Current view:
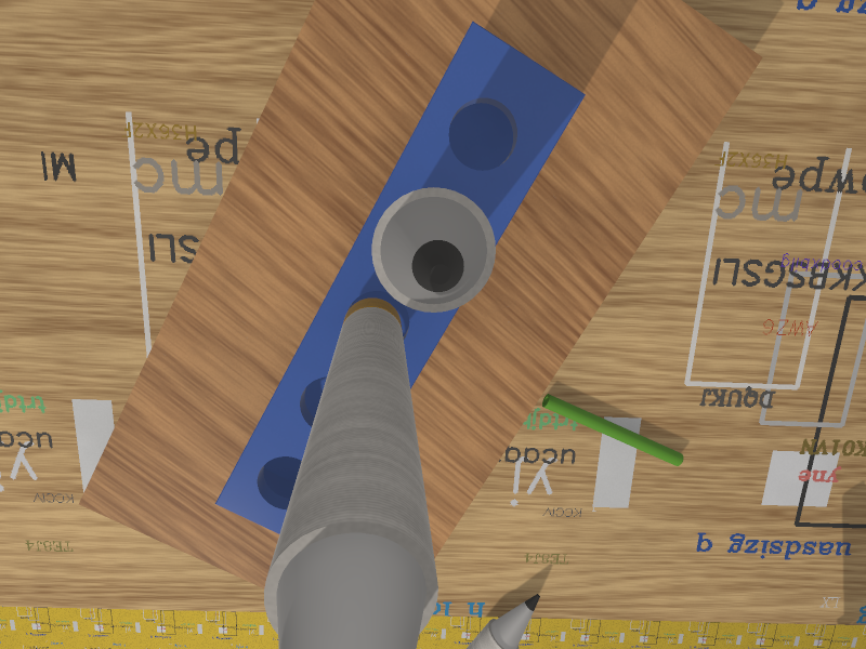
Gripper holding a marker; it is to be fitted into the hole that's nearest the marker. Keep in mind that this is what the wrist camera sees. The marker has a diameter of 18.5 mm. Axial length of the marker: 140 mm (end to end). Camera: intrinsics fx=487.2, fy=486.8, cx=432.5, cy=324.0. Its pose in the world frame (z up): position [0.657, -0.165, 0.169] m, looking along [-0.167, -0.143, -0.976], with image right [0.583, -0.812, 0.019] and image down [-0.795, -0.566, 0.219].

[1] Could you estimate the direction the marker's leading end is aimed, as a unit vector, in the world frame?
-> [-0.01, 0.09, -1.00]
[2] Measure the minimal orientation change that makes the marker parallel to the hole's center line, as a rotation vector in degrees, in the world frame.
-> [-5, -1, 0]
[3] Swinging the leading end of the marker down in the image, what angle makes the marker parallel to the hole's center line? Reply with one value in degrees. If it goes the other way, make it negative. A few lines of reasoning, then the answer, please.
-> Leading end at [372, 324]
50 mm back along its center line: [368, 382]
If it were straight, that would be at [350, 373]
The difference has a component of 9.5 px down in the image
At about 4.2 px/mm, that's 9.5 / 4.2 = 2.3 mm
Its back end leans asin(2.3 / 50) = 3° that way, so its leading end points up in the image
Final answer: +3
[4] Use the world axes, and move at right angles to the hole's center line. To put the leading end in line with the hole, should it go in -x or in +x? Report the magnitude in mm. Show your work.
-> Move right ≈ 1.3 mm, along [0.58, -0.81, 0.00]
Move down in the image ≈ 0.0 mm, along [-0.81, -0.58, 0.00]
x: 1.3 × 0.58 + 0.0 × -0.81 = 0.8 mm
Final answer: +x, 0.8 mm
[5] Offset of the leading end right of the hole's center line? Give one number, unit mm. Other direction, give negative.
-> -1.3
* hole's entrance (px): [377, 322]
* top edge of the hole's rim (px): [376, 290]
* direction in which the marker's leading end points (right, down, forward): [-0.10, -0.26, 0.96]
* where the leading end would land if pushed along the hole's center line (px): [373, 322]
